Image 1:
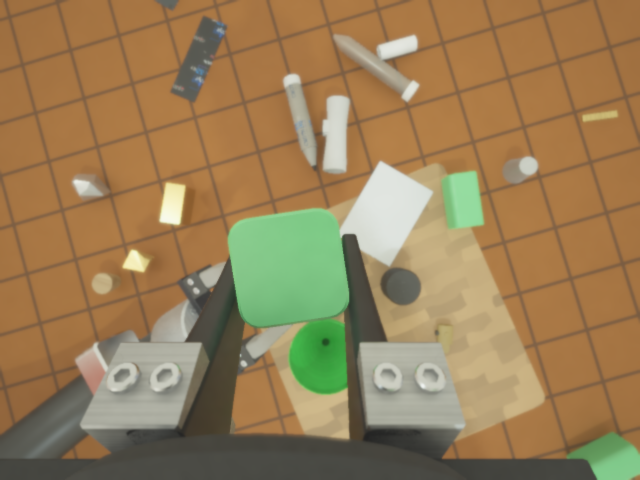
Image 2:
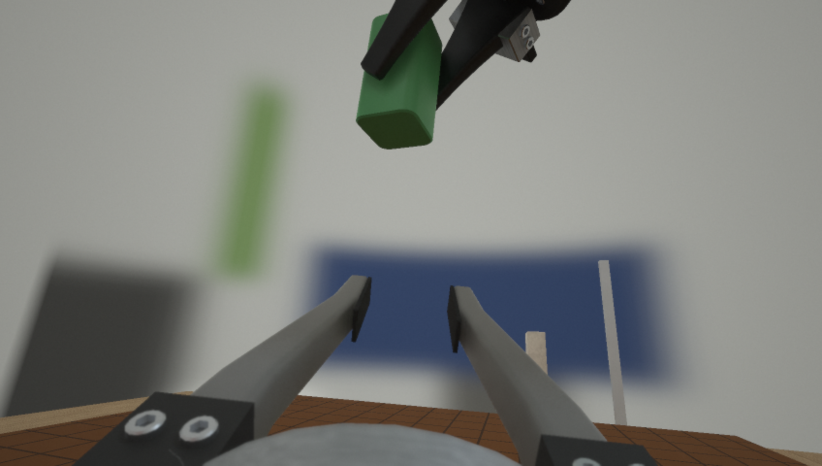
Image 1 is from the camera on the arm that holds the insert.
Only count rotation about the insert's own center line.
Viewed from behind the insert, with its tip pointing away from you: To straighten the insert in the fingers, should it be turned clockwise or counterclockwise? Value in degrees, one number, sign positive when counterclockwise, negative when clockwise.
-9

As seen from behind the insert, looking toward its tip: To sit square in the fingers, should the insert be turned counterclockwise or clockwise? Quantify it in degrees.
9° clockwise

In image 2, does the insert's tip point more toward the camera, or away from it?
Toward

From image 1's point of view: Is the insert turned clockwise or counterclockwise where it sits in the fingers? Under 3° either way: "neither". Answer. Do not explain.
Counterclockwise
